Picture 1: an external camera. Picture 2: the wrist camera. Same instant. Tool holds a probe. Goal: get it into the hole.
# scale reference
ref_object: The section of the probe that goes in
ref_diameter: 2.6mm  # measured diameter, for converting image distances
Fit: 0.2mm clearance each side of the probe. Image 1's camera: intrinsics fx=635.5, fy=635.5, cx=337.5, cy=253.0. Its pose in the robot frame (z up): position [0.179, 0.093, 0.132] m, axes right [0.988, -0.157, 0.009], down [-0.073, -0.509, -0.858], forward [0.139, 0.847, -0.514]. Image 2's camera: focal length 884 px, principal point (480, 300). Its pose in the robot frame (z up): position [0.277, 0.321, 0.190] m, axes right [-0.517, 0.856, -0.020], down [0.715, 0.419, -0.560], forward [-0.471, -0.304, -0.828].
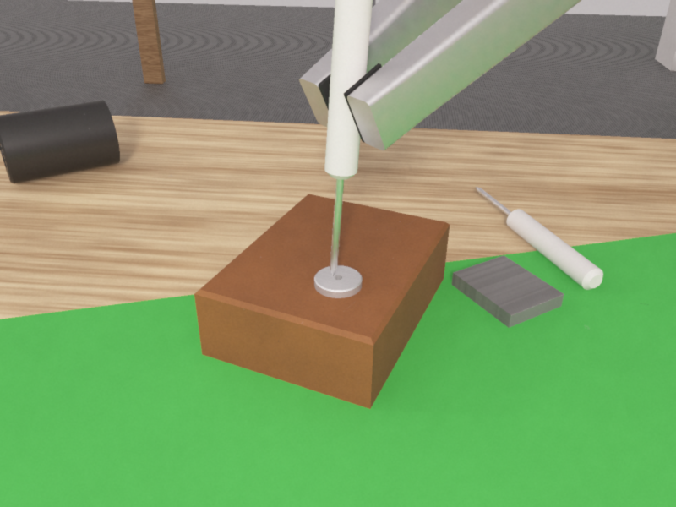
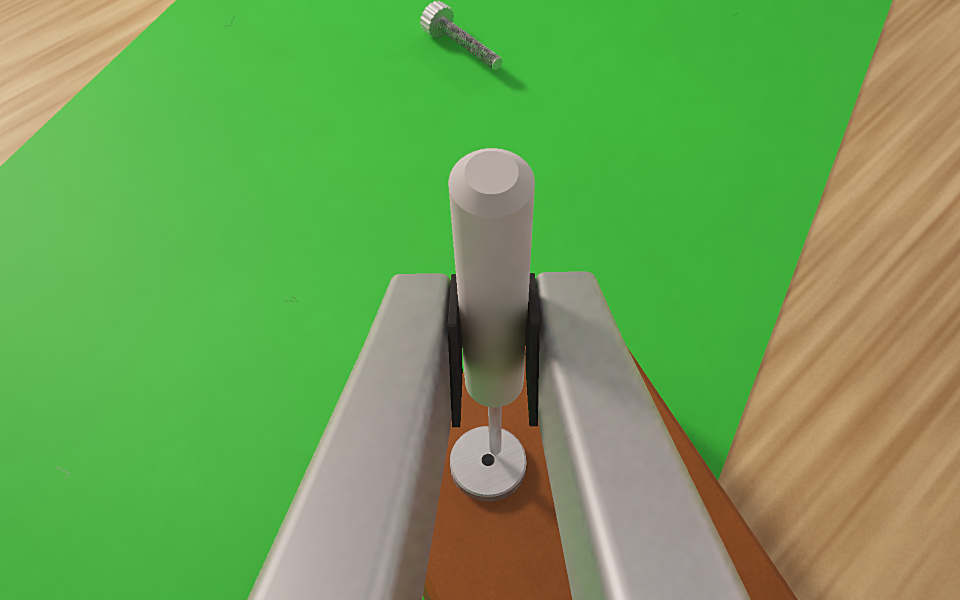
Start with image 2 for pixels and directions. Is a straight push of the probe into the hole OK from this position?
Not yet. Swing the probe's tail end 5° away from the viewer, pivoting on its bottom. Shift the probe 1.6 mm to the left and 1.0 mm toward the viewer. Then guide it straight in.
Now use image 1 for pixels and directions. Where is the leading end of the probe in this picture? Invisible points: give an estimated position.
(332, 276)
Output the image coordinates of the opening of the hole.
(338, 277)
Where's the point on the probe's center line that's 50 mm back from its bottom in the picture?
(343, 139)
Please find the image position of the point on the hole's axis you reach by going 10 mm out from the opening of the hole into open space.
(338, 253)
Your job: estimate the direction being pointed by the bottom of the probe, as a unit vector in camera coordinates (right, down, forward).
[-0.07, 0.88, 0.47]
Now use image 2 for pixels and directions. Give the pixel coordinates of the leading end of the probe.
(495, 455)
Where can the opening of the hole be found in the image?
(488, 459)
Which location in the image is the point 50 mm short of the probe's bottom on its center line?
(494, 355)
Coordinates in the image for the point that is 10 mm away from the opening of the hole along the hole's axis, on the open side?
(487, 440)
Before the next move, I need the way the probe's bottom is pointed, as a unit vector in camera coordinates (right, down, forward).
[0.02, 0.49, 0.87]
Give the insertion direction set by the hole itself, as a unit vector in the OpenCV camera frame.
[0.02, 0.56, 0.83]
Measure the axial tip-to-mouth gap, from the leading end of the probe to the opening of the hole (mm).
0.2 mm
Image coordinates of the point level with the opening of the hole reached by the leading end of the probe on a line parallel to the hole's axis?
(495, 455)
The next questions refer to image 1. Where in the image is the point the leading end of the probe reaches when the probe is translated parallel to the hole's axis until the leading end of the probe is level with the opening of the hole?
(332, 276)
